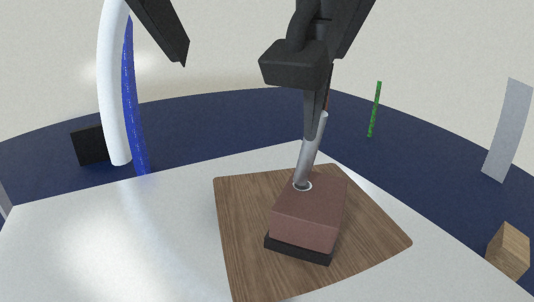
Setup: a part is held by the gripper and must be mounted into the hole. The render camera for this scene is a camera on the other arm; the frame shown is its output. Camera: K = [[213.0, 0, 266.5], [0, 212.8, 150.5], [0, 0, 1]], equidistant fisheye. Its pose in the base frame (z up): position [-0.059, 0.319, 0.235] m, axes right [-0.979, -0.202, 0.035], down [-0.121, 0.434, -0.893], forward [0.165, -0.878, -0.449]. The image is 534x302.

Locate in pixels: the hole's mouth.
(302, 184)
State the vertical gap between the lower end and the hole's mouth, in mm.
5.8 mm
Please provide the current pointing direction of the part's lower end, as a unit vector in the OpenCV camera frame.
[-0.10, 0.78, 0.61]
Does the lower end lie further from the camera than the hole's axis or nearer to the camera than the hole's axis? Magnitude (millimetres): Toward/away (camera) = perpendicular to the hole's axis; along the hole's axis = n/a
Unclear from this view: somewhere between 2.0 mm nearer and 8.0 mm further. A closer look or another angle would help.
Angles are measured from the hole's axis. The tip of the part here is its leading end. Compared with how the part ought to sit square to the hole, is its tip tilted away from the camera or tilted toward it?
Away from the camera
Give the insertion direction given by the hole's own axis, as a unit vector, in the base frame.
[0.00, 0.00, -1.00]
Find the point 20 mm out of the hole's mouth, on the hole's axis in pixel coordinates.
(304, 172)
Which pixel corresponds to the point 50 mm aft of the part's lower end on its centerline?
(308, 150)
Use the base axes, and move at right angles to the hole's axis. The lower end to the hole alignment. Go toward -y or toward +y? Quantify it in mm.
Unclear from this view: somewhere between 4.0 mm -y and 7.0 mm +y. I'd look again from closer, or from another side.
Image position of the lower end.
(300, 180)
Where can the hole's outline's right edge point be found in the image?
(310, 185)
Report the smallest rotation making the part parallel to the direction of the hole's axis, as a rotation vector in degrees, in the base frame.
[10, 6, 0]
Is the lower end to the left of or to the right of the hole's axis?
Left
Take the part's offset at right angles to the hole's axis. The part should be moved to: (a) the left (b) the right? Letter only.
b
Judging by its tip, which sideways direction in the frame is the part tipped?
Left
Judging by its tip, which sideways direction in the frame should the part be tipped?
Right
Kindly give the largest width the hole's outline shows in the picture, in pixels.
16 px
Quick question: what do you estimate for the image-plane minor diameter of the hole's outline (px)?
9 px
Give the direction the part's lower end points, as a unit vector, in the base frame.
[0.11, -0.18, -0.98]
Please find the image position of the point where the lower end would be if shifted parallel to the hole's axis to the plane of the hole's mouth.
(299, 183)
